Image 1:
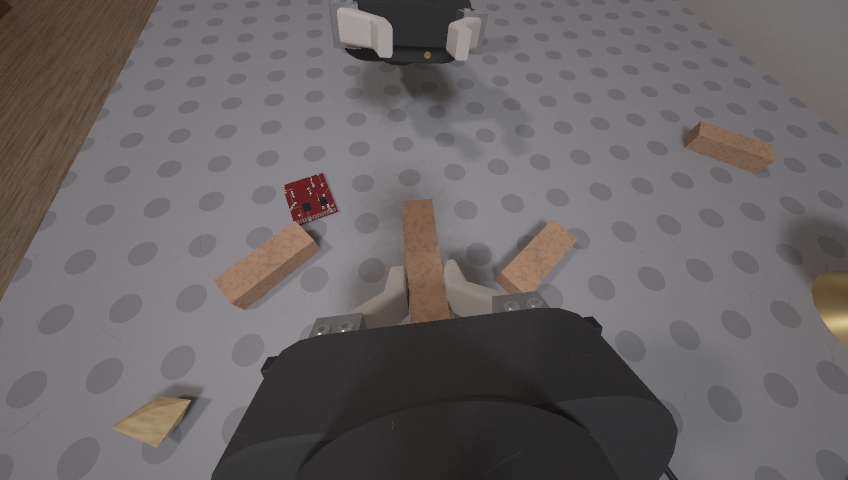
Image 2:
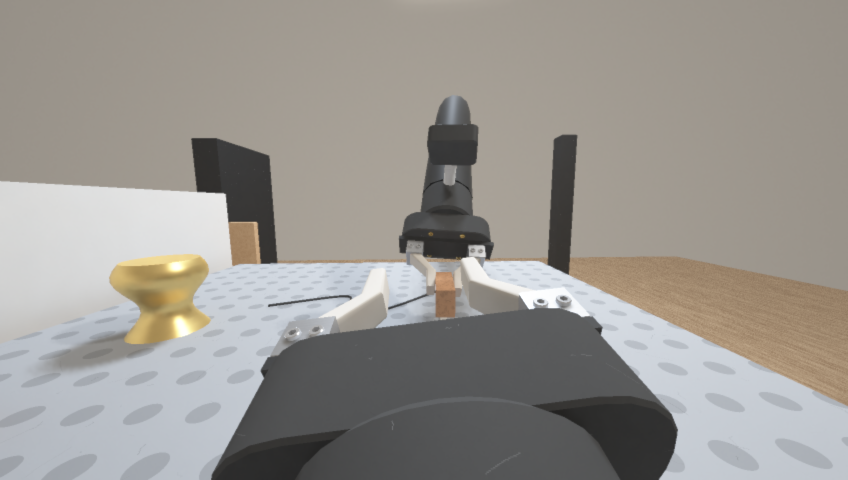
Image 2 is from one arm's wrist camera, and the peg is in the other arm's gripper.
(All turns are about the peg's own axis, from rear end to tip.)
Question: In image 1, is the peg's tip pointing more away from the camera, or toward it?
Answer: away
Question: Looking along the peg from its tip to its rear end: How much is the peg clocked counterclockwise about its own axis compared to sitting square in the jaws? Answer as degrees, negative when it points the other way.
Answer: 4
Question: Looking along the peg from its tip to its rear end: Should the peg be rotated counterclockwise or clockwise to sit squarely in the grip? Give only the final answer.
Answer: clockwise
